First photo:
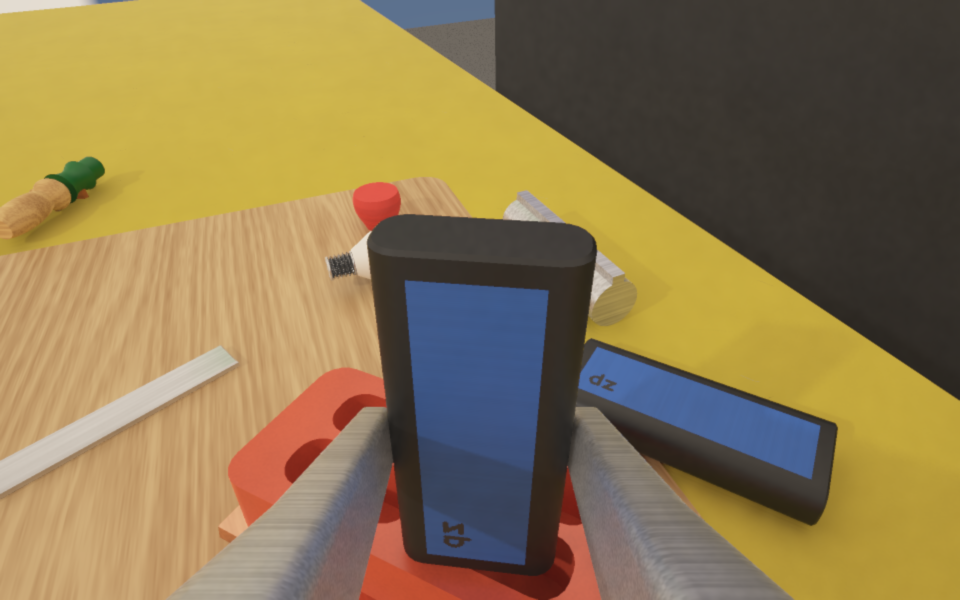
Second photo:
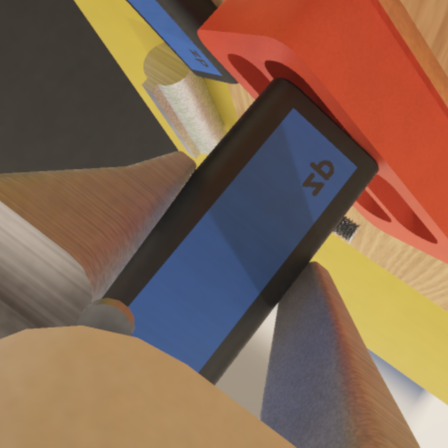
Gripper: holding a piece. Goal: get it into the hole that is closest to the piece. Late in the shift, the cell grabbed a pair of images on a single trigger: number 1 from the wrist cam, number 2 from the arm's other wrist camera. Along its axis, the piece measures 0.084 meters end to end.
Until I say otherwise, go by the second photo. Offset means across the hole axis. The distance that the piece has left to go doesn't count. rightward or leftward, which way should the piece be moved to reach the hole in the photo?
leftward
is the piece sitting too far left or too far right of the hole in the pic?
too far right
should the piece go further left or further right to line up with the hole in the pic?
further left
